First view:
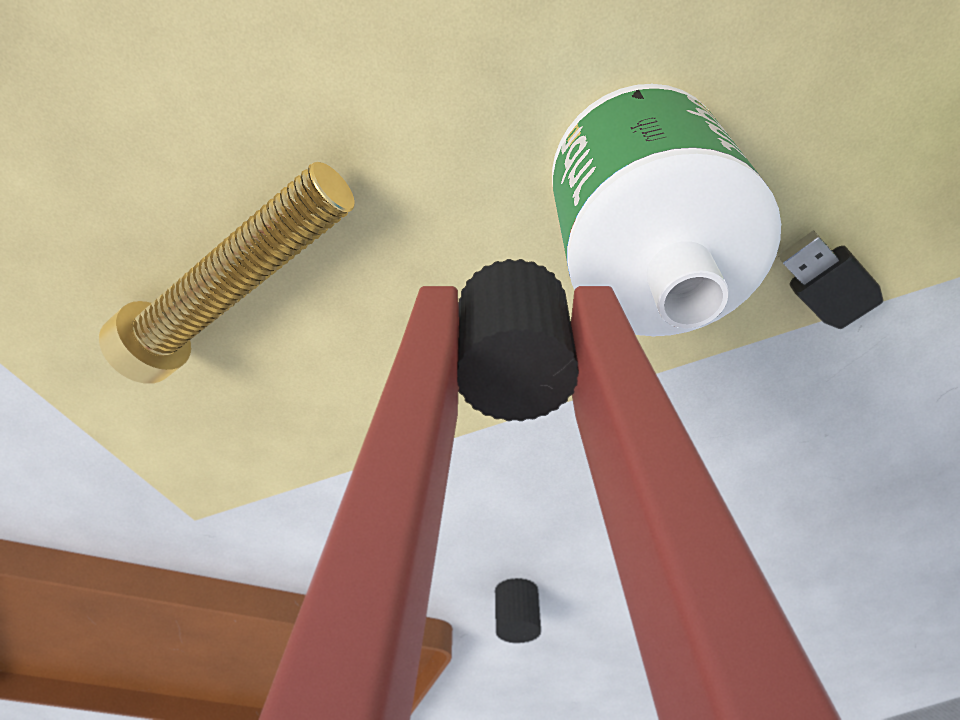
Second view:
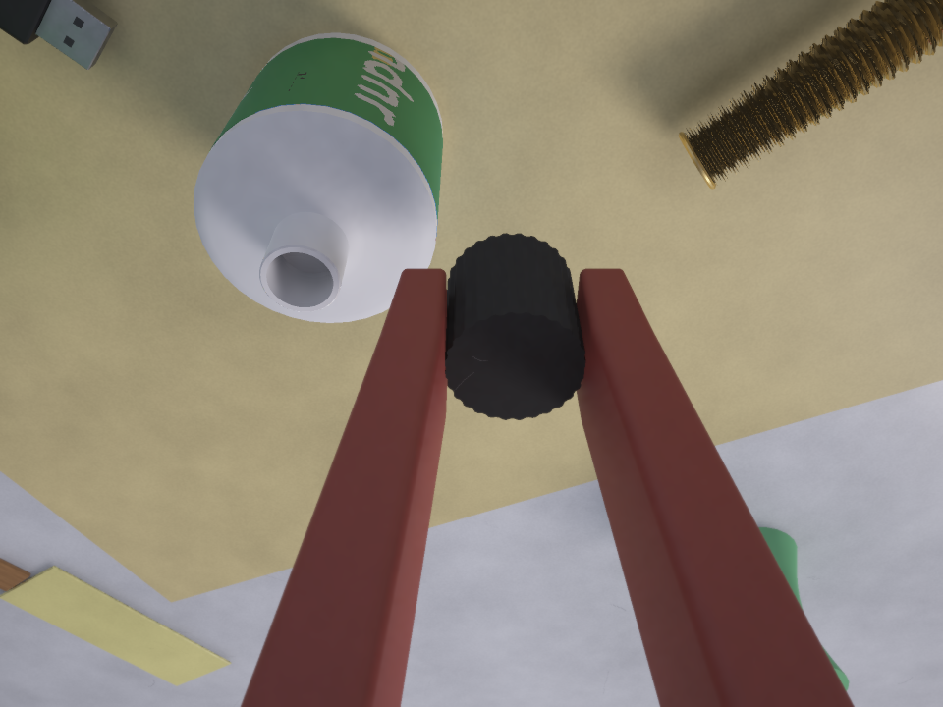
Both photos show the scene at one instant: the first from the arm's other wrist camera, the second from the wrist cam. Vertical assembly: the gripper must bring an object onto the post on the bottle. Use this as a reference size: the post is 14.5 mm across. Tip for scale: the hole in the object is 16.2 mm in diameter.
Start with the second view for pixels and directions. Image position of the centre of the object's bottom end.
(509, 287)
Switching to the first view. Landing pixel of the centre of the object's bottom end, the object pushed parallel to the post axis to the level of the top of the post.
(512, 300)
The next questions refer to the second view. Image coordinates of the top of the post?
(299, 280)
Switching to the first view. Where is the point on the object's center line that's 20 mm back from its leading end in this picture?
(516, 369)
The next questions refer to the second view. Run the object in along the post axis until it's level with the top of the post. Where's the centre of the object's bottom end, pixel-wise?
(509, 281)
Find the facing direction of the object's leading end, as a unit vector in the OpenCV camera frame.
[0.00, -0.64, 0.77]
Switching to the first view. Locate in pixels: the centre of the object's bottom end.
(512, 305)
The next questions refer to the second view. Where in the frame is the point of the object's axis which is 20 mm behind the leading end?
(514, 360)
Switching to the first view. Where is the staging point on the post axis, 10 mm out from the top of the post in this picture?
(706, 331)
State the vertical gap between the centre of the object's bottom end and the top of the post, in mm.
2 mm
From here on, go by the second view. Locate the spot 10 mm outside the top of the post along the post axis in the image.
(289, 314)
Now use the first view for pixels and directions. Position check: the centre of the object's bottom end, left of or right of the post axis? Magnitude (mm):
left, 35 mm
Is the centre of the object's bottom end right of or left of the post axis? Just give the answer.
left
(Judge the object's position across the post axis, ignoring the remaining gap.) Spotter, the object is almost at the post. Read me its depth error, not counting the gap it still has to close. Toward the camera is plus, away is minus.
+12 mm
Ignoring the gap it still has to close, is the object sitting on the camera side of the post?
Yes
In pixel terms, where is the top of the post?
(693, 301)
